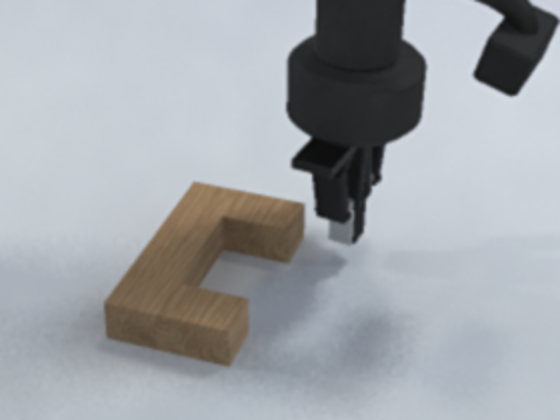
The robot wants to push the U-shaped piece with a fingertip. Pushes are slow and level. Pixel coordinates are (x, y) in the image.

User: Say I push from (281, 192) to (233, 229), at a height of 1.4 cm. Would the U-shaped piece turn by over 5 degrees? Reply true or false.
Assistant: false
